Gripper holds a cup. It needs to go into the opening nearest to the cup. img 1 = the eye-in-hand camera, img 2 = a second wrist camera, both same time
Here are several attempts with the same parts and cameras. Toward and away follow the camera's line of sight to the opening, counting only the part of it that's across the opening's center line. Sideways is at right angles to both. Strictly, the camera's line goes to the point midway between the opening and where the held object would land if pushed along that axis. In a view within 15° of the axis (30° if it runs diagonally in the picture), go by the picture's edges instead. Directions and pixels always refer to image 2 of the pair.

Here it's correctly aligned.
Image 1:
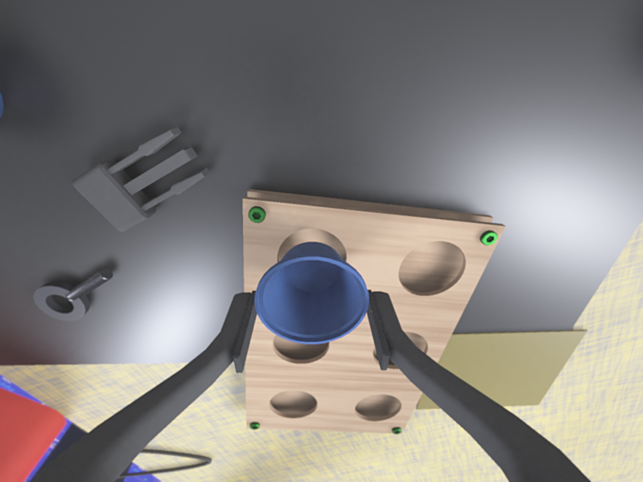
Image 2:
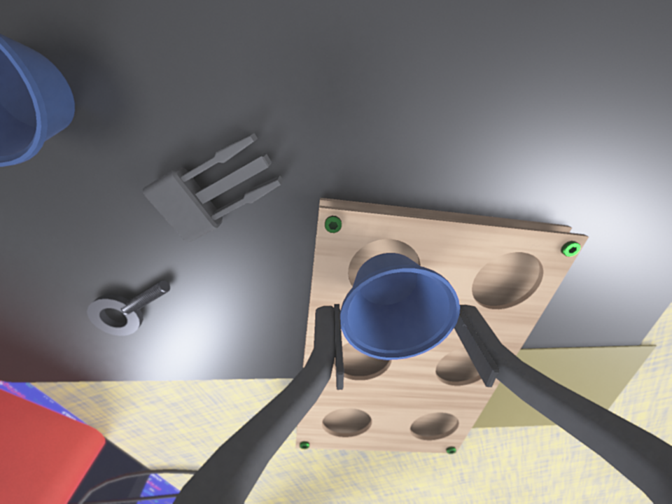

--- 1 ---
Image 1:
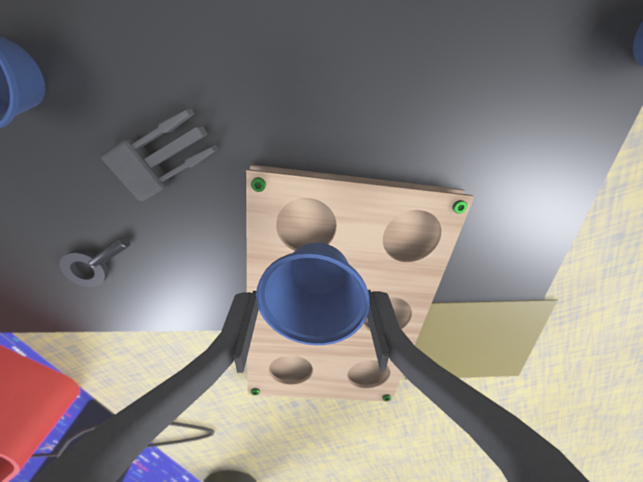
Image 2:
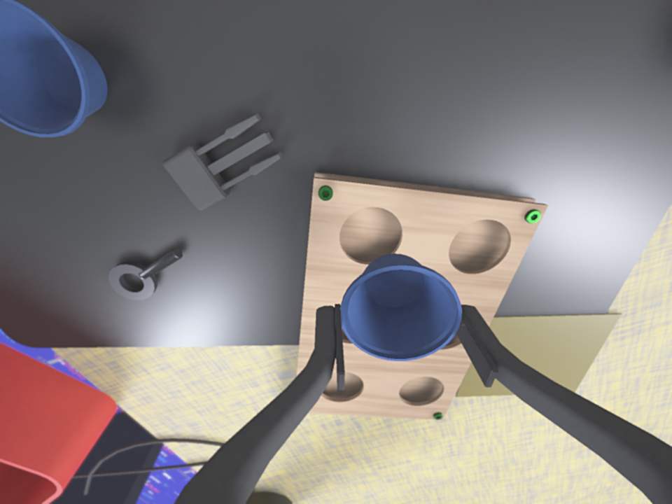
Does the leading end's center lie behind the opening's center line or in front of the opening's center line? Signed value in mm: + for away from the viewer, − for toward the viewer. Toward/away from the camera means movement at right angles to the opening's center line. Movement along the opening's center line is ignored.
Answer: 7.6
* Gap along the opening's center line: 27.9 mm

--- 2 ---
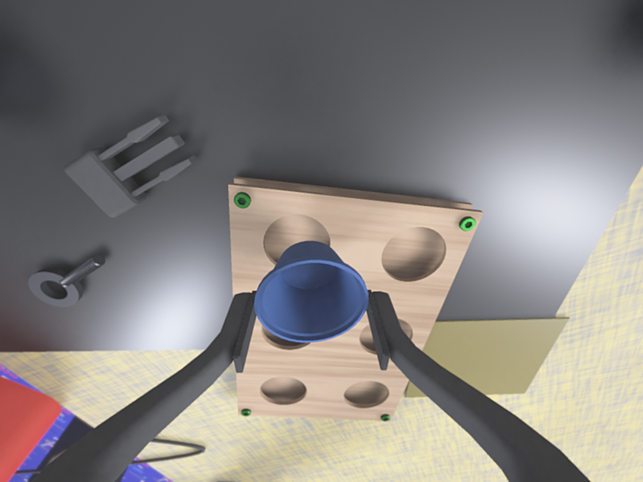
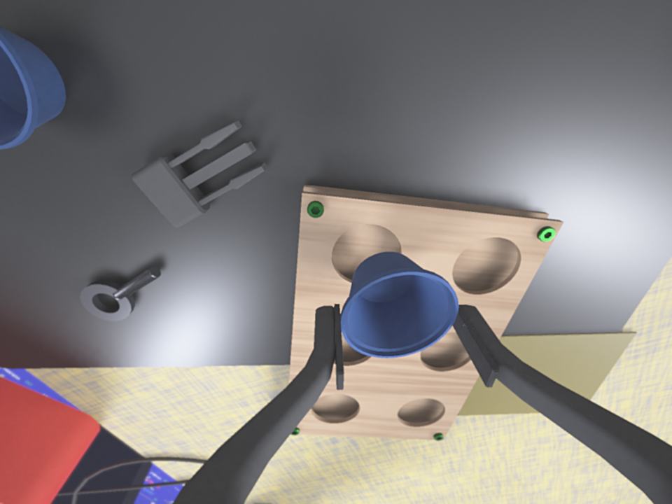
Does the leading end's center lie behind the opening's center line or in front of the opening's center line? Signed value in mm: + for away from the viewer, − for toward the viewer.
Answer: 3.9
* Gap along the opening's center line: 13.0 mm

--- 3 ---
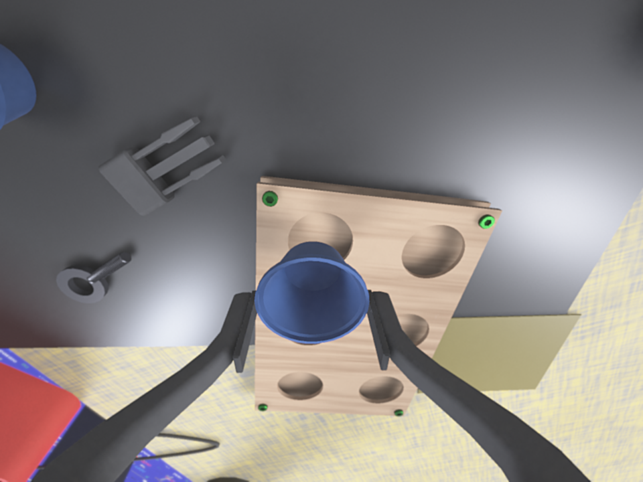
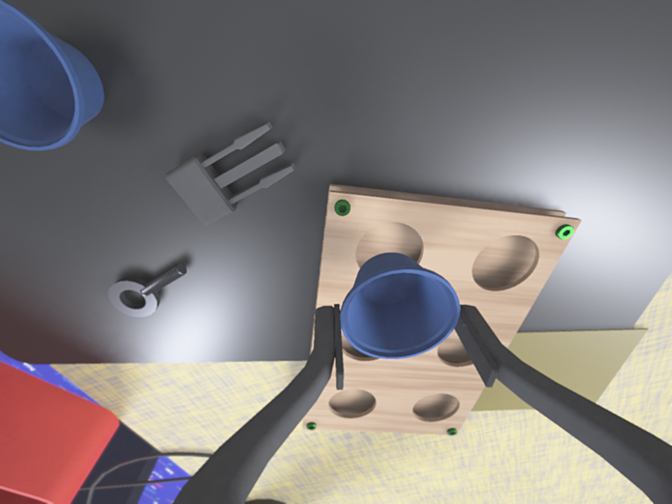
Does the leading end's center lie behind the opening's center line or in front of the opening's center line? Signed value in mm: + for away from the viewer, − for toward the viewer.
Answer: 0.9
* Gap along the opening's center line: 16.1 mm

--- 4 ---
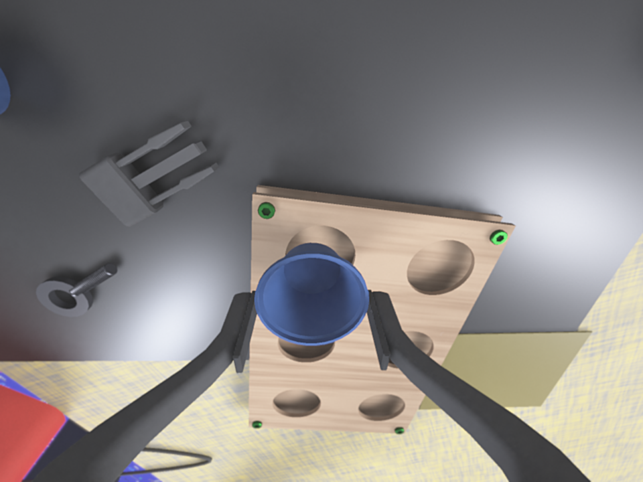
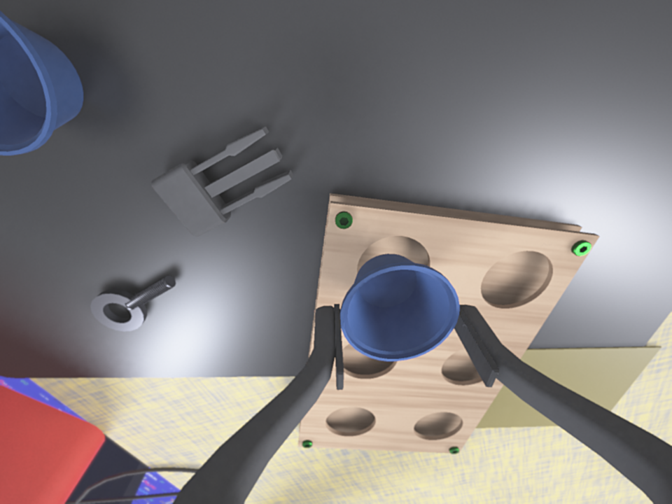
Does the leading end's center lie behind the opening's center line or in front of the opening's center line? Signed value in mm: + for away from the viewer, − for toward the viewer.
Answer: 0.9
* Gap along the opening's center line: 5.7 mm

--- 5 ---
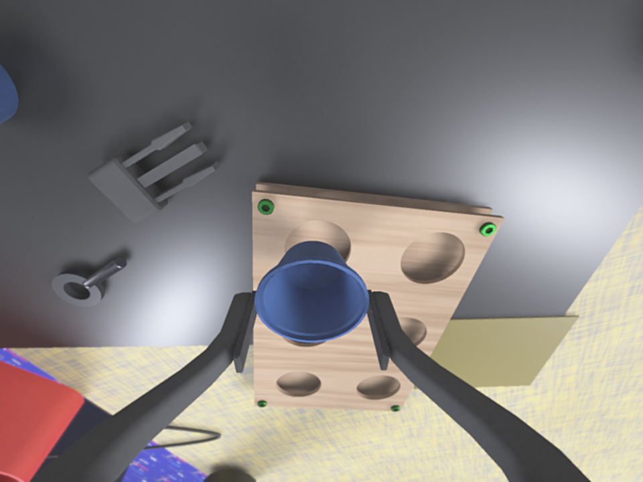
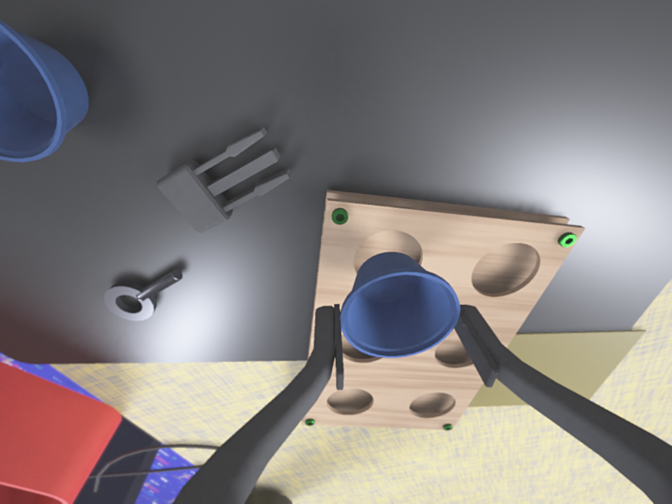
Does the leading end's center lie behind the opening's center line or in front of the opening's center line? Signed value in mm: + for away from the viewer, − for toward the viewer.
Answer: -1.4
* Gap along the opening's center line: 12.8 mm
